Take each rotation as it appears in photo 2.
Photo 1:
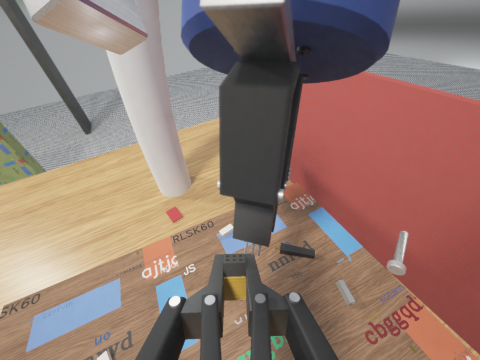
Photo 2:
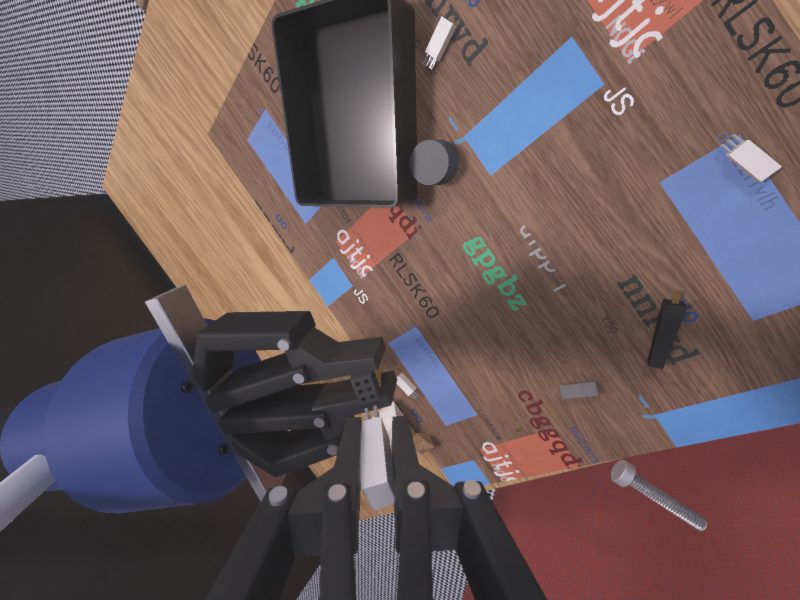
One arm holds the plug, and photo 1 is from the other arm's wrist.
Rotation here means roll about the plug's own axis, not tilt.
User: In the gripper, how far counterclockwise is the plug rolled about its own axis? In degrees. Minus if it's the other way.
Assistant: +17
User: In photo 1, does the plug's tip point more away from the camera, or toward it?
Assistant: away
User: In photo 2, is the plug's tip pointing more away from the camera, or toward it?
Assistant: away
